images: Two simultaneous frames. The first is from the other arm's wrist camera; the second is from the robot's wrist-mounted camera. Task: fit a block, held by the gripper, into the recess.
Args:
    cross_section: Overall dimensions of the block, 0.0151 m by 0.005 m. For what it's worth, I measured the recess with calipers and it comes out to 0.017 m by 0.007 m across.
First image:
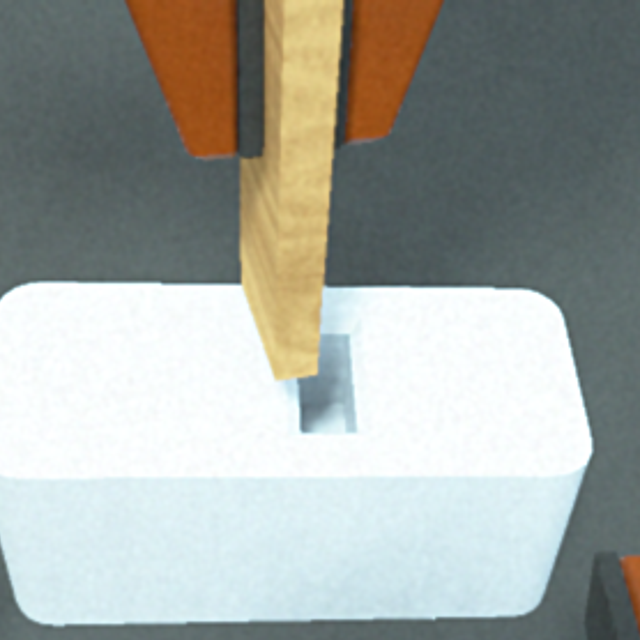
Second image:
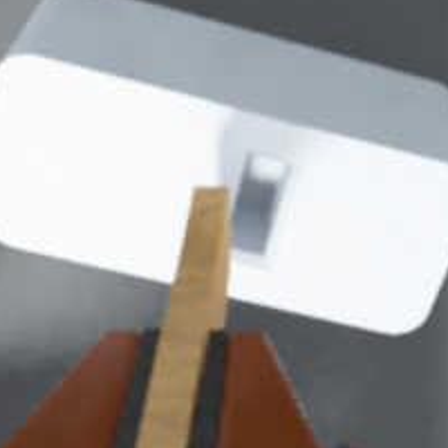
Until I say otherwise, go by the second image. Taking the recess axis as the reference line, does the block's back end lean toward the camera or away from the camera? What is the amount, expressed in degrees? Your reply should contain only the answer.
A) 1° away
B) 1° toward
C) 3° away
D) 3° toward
C
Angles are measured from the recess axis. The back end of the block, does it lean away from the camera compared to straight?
Yes
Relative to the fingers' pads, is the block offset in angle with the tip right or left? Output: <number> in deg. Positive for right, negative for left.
+2
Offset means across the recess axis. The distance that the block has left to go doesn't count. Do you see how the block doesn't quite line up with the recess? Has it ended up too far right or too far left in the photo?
It's ended up too far left.
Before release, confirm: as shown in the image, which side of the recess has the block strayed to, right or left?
Left
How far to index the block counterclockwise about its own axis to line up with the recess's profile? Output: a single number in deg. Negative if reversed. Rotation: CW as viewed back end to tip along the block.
-14
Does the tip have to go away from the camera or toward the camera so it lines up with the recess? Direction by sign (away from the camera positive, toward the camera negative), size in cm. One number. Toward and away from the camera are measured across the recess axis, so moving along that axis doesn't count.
+0.04
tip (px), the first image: (278, 331)
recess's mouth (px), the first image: (326, 373)
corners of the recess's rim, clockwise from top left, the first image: (295, 324), (350, 325), (359, 425), (300, 425)
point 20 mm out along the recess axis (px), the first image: (334, 244)
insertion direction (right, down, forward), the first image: [-0.09, 0.59, 0.80]
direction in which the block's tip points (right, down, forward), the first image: [-0.10, 0.54, 0.83]
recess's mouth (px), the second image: (256, 212)
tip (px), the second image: (213, 228)
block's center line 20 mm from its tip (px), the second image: (197, 316)
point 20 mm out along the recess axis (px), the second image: (247, 287)
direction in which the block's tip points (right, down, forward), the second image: [0.03, -0.65, 0.76]
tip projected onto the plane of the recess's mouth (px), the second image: (217, 204)
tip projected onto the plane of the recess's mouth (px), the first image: (277, 374)
